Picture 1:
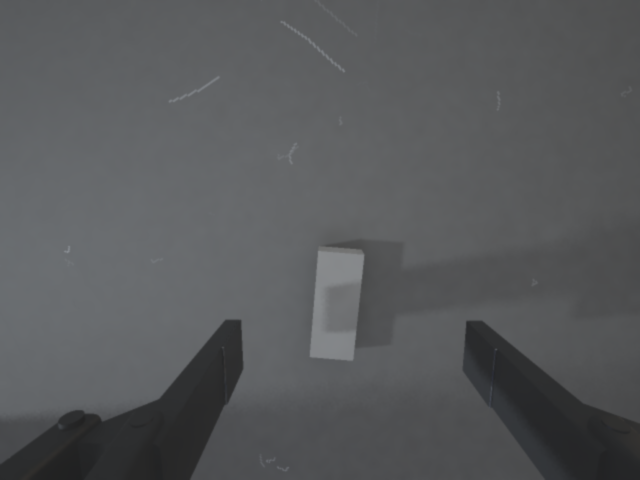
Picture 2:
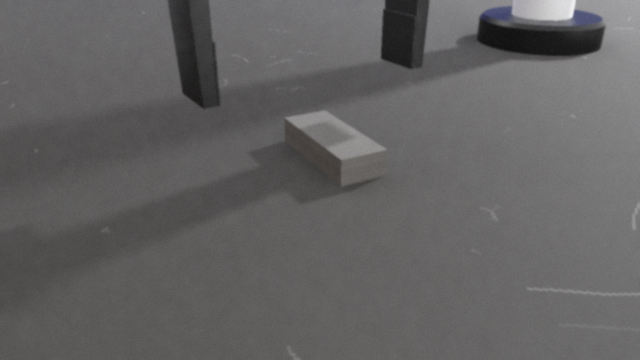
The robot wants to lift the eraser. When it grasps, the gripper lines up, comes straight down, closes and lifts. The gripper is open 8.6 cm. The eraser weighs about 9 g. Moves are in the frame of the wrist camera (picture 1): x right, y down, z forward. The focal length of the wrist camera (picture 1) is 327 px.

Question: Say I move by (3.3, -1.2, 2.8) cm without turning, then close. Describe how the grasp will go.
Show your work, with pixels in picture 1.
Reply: Open fingertips: (326, 301) and (509, 301)
Their height above the table: 0.3 cm
Way in: a finger hits the eraser at (325, 328).
Answer: A finger hits the eraser on the way in.

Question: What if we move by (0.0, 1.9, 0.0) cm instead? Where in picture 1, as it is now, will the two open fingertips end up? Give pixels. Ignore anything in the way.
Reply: (242, 393) and (464, 395)

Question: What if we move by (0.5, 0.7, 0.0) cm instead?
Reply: (256, 363) and (478, 364)
